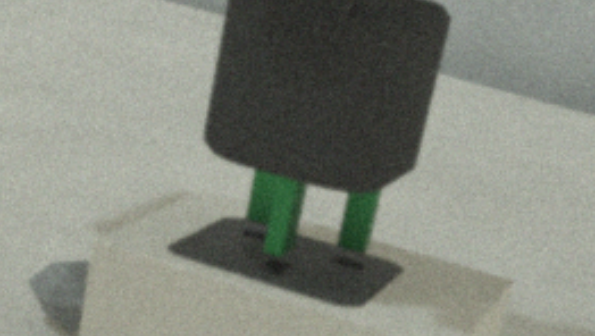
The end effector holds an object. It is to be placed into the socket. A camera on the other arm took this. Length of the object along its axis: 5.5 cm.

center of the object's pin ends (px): x=291, y=244
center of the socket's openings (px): x=287, y=258
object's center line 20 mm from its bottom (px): x=309, y=156
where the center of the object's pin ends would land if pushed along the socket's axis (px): x=288, y=258
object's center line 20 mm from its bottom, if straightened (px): x=309, y=156
